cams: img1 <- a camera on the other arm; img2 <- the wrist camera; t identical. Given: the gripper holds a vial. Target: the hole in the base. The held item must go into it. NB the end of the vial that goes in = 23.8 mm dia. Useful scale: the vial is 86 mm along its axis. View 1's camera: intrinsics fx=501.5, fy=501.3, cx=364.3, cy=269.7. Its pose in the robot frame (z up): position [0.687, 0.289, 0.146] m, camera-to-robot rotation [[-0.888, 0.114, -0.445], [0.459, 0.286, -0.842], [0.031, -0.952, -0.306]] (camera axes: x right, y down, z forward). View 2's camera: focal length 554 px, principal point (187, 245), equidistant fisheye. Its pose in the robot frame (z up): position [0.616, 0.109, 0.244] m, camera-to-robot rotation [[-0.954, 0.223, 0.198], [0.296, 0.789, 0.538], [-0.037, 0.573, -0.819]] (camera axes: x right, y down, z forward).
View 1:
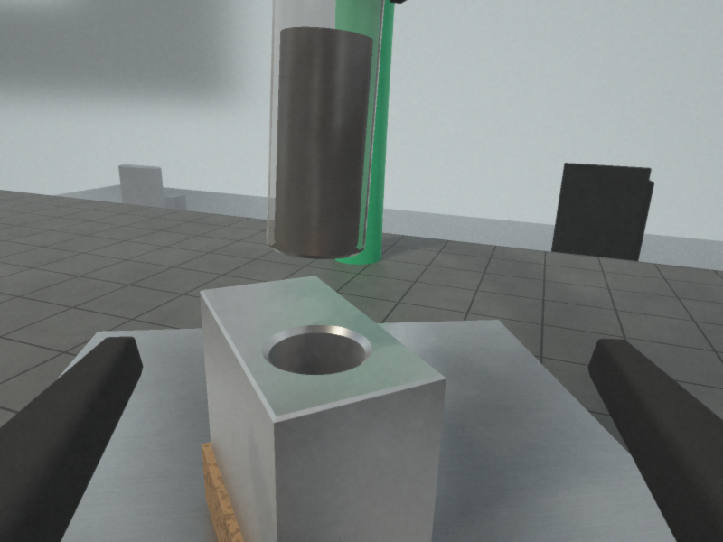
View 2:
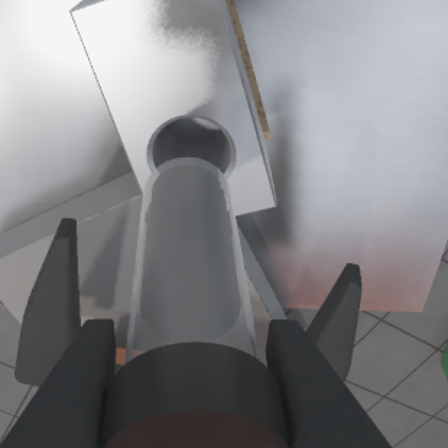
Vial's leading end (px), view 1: (316, 248)
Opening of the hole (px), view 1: (317, 347)
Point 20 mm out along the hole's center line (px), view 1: (317, 273)
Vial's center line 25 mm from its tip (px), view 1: (321, 142)
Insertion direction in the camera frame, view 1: [-0.03, 0.95, 0.31]
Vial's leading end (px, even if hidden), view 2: (187, 195)
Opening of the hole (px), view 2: (191, 156)
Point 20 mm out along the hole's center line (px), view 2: (189, 187)
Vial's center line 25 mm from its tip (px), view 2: (188, 246)
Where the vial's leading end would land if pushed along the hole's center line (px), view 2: (190, 153)
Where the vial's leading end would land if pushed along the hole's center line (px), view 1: (315, 346)

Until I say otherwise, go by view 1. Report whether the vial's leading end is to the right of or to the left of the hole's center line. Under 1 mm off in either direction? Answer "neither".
neither

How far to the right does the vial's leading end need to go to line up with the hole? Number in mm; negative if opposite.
0.4

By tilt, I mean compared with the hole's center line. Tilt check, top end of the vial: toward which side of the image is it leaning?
Right

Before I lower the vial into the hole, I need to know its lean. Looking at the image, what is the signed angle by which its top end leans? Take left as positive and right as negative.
-2.8°

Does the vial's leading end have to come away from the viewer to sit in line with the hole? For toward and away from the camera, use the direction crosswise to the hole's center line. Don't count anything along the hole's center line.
No

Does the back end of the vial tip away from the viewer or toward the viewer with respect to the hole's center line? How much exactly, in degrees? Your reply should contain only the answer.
2.2 deg away
